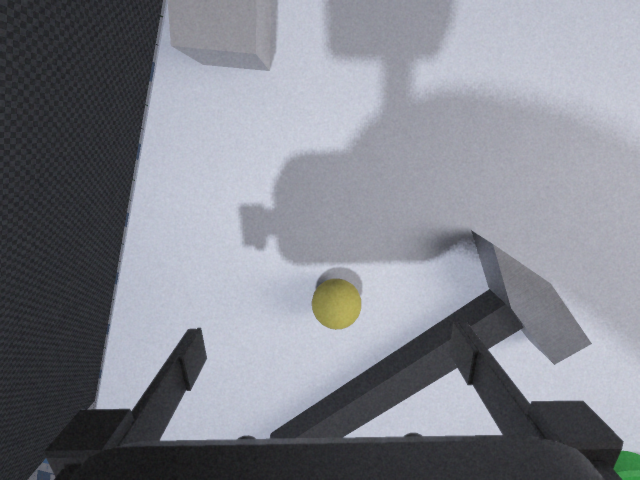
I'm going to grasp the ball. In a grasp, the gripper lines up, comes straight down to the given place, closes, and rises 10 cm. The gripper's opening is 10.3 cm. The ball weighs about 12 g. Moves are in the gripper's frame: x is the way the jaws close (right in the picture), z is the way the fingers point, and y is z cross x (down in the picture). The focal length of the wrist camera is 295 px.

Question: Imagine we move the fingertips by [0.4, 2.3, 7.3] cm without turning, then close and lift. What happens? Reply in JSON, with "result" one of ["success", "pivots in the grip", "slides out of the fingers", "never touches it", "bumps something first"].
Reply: {"result": "success"}

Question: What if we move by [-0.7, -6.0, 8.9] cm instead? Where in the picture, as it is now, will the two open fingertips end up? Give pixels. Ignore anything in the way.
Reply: [230, 173] and [392, 168]

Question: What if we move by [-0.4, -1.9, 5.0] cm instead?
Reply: [225, 255] and [410, 250]

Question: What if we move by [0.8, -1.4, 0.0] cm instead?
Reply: [217, 314] and [473, 308]

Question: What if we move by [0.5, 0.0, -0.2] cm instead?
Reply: [216, 345] and [466, 340]
